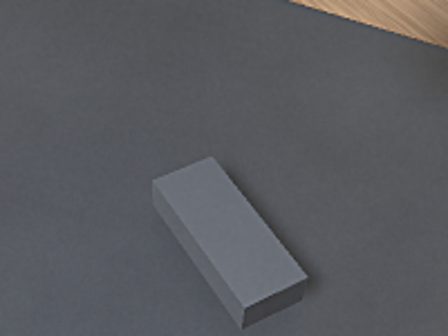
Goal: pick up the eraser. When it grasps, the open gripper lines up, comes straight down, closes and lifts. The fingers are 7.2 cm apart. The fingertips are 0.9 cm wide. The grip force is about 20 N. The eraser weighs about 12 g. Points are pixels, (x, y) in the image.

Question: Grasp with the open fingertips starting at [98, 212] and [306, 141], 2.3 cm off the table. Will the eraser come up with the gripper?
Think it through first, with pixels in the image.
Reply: Way in: clear.
Between the pads: nothing. They close 1.0 cm short of it.
Answer: No
